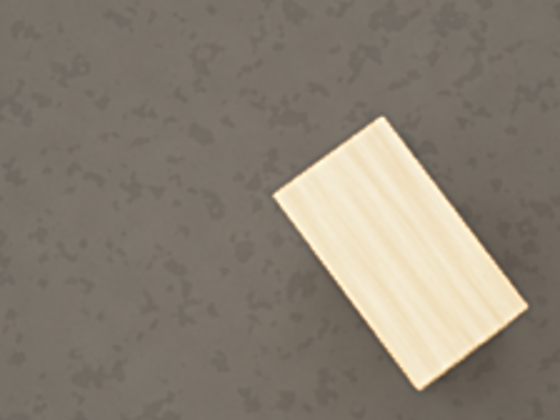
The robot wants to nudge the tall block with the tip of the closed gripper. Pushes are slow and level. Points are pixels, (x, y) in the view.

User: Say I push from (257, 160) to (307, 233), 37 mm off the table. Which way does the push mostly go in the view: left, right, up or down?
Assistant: down

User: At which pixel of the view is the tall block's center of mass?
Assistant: (404, 271)

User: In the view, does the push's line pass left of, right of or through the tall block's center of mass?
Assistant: Left of it

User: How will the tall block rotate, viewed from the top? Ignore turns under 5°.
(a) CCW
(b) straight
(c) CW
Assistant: a
